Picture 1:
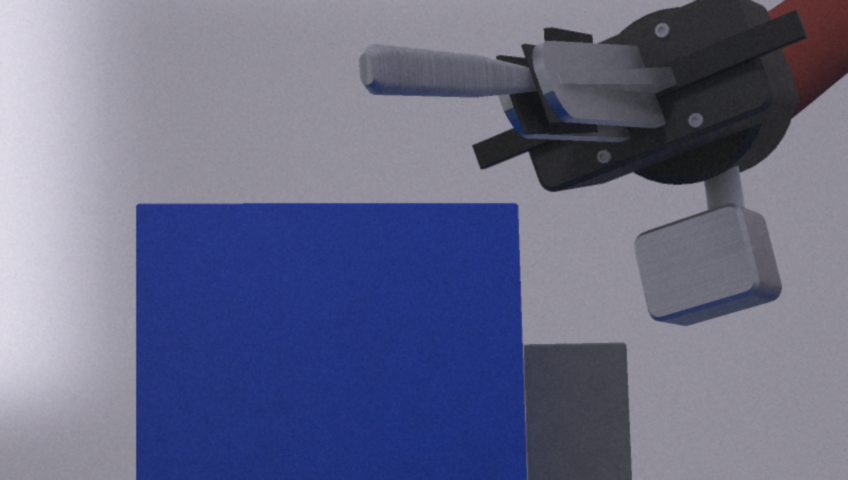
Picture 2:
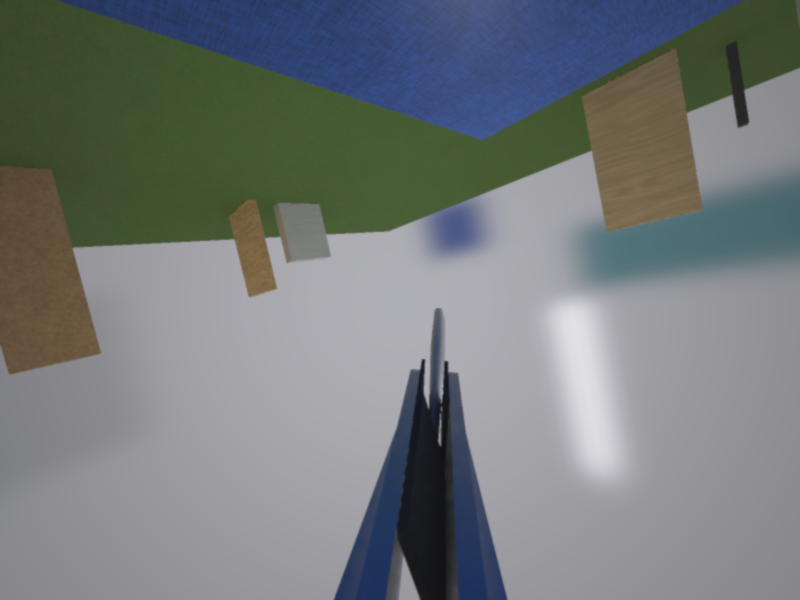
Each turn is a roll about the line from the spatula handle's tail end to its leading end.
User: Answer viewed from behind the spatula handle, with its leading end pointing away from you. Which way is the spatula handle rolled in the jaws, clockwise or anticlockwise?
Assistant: Anticlockwise
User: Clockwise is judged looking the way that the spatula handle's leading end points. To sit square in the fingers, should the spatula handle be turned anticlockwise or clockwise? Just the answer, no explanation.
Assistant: Clockwise
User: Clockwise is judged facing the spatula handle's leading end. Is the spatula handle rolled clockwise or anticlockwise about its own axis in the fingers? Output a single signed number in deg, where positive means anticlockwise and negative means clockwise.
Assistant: -18
